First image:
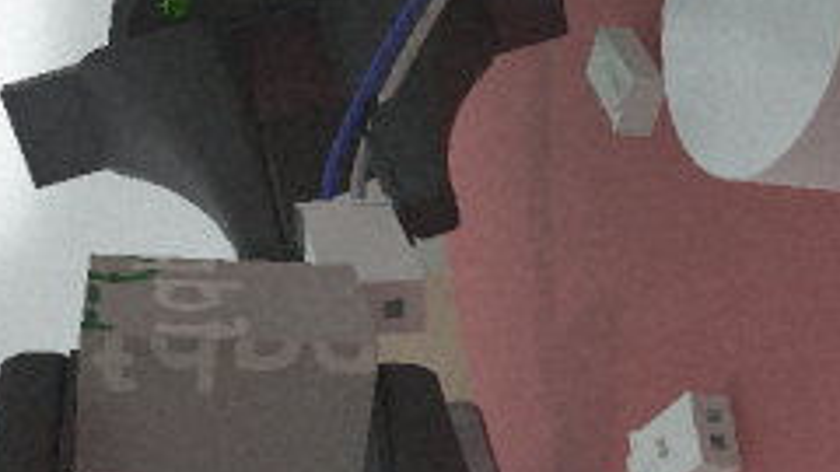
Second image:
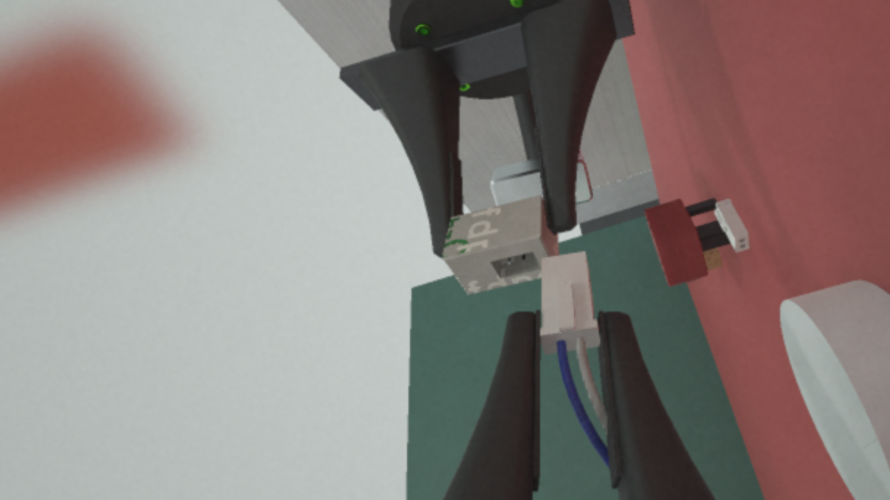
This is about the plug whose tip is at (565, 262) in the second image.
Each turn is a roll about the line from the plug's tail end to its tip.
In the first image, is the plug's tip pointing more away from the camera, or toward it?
Toward

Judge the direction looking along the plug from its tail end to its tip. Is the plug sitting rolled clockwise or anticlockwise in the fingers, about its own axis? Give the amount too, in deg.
Anticlockwise, 13 degrees

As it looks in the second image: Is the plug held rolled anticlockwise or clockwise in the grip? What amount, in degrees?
Anticlockwise, 13 degrees

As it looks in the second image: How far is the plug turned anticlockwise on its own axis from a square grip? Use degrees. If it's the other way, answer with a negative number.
13

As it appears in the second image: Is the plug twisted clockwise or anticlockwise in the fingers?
Anticlockwise
